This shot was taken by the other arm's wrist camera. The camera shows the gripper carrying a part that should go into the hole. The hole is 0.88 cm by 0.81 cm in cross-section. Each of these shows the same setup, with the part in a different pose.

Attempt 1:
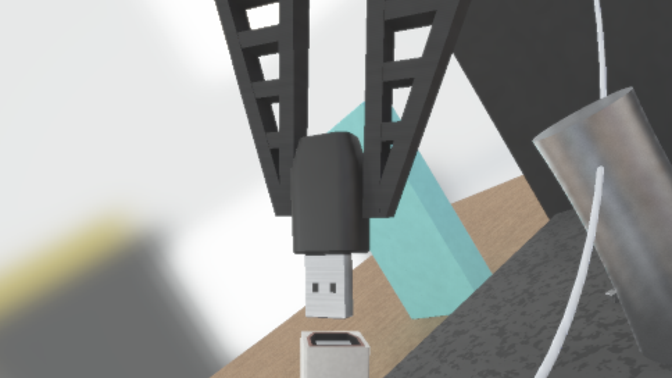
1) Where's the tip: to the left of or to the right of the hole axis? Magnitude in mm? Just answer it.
0 mm

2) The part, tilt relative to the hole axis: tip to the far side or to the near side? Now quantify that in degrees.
6.4 degrees to the near side

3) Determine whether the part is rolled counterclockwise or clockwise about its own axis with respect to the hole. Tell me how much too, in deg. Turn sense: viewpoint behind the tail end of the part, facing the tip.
30.0 degrees clockwise

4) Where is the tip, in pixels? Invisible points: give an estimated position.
(332, 316)

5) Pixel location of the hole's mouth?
(333, 338)

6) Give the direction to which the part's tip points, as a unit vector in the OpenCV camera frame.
[0.02, 1.00, 0.01]

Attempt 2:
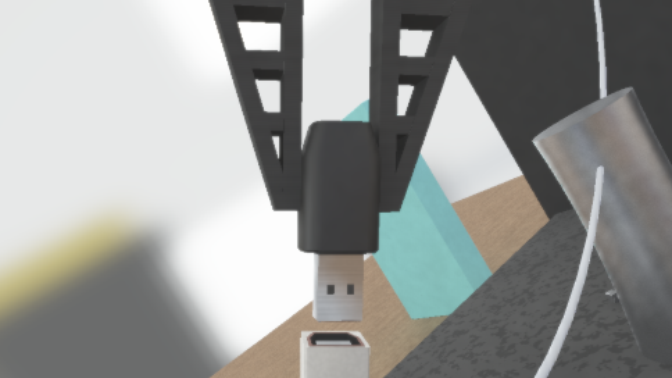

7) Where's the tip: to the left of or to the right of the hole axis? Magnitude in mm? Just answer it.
0 mm

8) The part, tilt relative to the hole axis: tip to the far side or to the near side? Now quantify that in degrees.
2.2 degrees to the near side

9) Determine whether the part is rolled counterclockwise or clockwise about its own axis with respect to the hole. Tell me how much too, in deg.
5.6 degrees counterclockwise

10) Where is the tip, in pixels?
(335, 317)

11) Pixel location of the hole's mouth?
(333, 338)

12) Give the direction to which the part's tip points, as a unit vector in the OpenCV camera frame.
[-0.01, 1.00, 0.09]

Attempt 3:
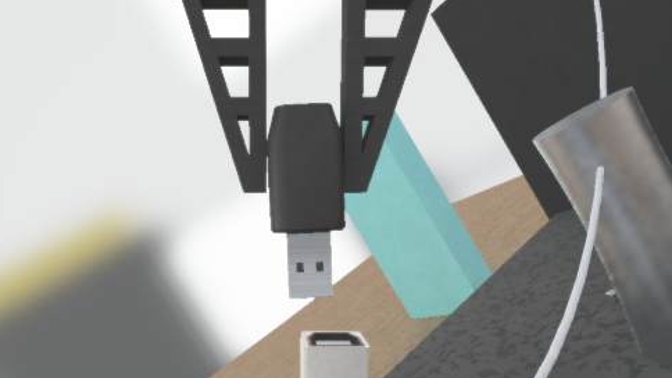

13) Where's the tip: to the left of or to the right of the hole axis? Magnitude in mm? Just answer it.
5 mm left

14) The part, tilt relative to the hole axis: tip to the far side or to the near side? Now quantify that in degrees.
1.6 degrees to the near side

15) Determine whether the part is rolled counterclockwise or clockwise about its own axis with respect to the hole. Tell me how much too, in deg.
0.0 degrees

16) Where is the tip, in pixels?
(309, 295)

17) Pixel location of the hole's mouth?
(333, 338)

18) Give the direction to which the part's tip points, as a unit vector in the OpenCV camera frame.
[0.05, 0.99, 0.10]

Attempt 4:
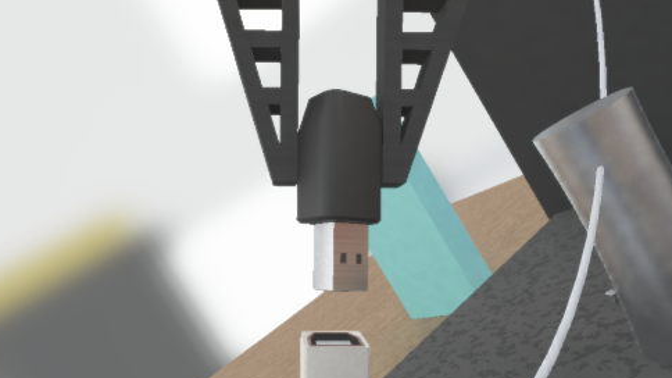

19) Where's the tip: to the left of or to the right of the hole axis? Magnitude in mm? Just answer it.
0 mm

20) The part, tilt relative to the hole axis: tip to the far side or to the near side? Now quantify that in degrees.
7.5 degrees to the near side

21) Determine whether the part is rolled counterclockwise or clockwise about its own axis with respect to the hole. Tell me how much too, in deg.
31.4 degrees counterclockwise

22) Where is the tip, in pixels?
(337, 290)

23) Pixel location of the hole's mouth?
(333, 338)

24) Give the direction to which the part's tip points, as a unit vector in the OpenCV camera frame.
[-0.01, 1.00, 0.00]

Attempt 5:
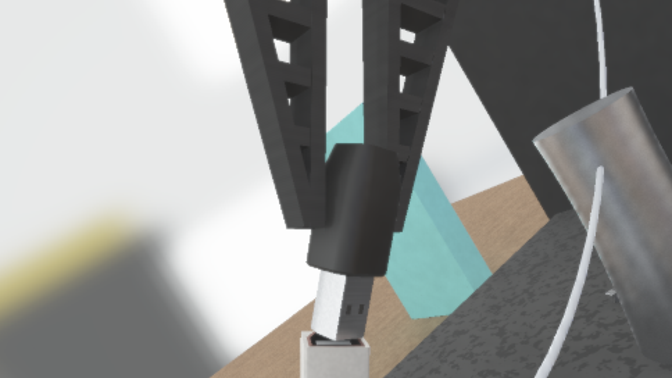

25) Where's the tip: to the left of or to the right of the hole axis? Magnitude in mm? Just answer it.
0 mm

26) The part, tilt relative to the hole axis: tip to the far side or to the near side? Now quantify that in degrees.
1.2 degrees to the near side

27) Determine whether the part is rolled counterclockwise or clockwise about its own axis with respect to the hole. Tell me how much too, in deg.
39.9 degrees counterclockwise

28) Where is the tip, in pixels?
(334, 334)

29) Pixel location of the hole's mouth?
(333, 338)

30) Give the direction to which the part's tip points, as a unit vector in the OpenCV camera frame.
[-0.14, 0.98, 0.13]

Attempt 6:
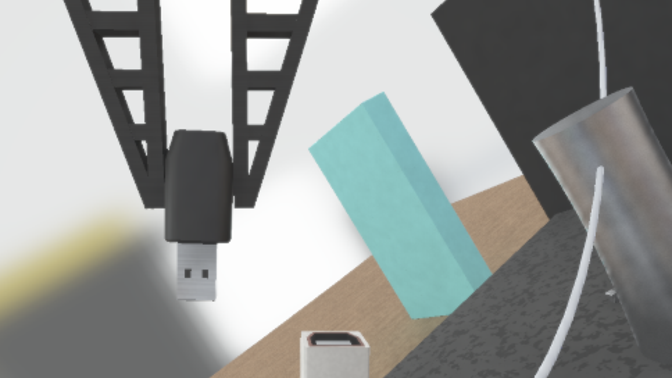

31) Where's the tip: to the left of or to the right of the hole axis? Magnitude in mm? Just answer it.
27 mm left

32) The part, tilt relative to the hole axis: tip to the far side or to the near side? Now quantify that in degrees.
0.4 degrees to the near side

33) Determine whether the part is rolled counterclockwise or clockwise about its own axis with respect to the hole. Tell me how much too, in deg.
2.6 degrees counterclockwise

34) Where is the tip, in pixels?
(198, 297)

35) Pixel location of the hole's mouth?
(333, 338)

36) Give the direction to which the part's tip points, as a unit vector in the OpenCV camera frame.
[-0.04, 0.99, 0.12]

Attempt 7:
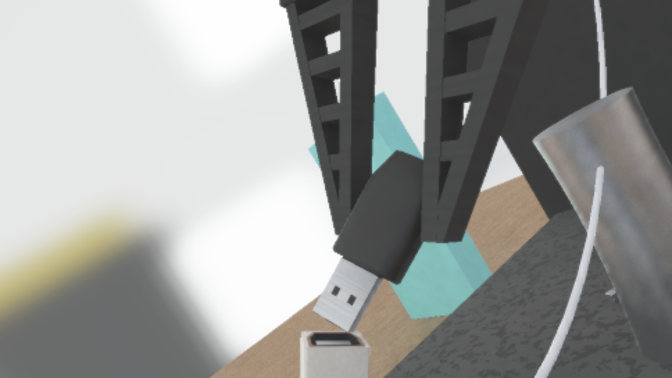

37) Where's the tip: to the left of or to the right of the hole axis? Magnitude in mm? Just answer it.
0 mm

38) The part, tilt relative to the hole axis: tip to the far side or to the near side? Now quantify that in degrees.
5.5 degrees to the near side

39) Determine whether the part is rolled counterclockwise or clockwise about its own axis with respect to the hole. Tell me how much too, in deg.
29.2 degrees clockwise

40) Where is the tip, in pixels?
(335, 322)

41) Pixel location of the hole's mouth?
(333, 338)

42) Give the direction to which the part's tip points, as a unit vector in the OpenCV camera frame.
[-0.46, 0.88, 0.09]

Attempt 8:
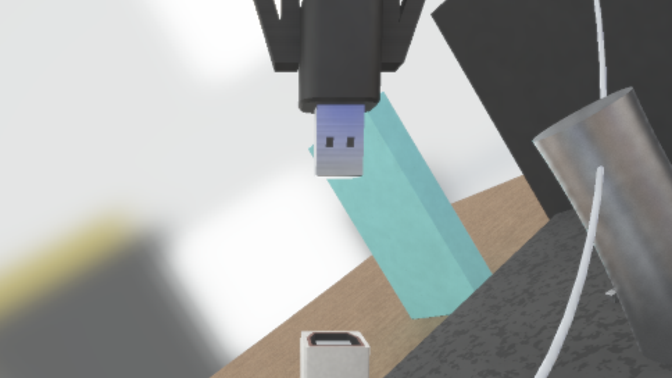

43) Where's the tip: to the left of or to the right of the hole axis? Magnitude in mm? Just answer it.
0 mm

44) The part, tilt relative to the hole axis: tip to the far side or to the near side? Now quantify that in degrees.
0.0 degrees

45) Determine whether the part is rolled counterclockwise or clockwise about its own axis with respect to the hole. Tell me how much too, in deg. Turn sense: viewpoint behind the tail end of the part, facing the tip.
0.0 degrees

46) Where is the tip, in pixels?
(336, 177)

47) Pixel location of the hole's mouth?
(333, 338)

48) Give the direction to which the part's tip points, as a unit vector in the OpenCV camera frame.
[0.00, 0.99, 0.13]
